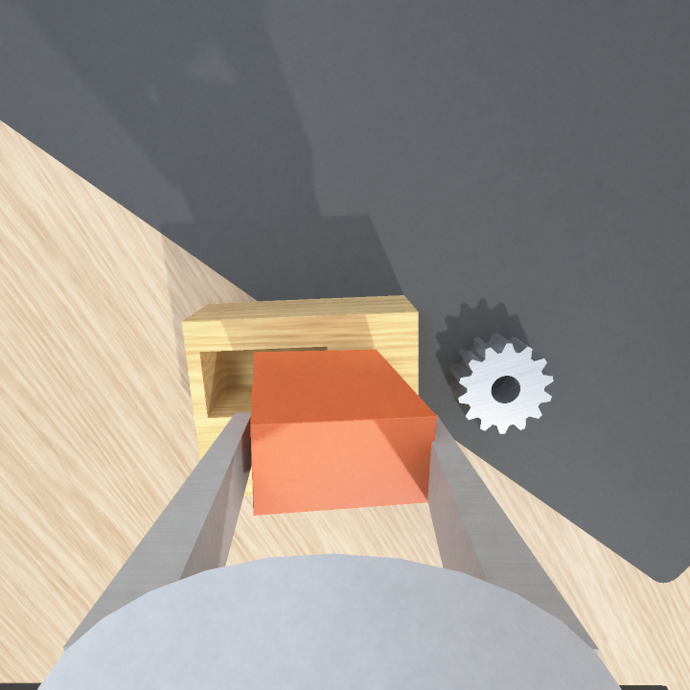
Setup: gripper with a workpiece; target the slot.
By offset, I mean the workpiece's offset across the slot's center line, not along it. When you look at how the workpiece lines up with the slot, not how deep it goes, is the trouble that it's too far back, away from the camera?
No
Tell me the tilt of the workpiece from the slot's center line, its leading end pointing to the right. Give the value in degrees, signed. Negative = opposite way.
-8
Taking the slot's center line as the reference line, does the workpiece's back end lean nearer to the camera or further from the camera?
nearer
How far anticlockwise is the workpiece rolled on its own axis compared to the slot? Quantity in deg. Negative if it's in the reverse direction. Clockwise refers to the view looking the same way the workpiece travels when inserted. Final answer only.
-3
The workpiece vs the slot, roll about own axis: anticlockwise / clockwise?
clockwise
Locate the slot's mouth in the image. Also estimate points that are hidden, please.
(266, 382)
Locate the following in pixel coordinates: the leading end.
(316, 381)
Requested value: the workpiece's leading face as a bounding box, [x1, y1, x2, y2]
[254, 349, 376, 413]
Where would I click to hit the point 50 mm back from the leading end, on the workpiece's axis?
(331, 426)
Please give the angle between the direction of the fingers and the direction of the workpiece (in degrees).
10°
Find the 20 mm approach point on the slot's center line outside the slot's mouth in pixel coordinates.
(259, 398)
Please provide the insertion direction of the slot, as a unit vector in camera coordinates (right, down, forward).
[-0.01, -0.27, 0.96]
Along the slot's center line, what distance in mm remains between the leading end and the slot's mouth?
6 mm
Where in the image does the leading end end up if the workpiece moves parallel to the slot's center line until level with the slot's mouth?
(316, 377)
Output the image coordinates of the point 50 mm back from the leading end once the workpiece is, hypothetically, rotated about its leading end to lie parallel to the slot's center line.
(309, 427)
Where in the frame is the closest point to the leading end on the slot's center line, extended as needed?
(264, 387)
